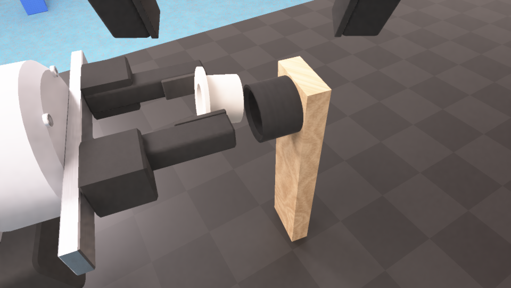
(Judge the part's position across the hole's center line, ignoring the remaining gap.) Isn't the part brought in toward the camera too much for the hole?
Yes
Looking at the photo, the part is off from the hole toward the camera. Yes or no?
Yes
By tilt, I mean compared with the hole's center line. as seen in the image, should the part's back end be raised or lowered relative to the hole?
it should be lowered.
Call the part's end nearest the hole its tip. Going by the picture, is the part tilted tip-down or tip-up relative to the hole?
tip-down
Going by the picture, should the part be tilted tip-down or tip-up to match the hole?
tip-up
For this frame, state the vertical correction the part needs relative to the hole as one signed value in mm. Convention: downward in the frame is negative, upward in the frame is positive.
-9 mm
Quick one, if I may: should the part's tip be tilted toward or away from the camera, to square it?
Toward
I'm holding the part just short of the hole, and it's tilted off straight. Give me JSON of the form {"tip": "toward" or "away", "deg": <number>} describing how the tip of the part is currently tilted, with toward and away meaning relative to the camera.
{"tip": "away", "deg": 3}
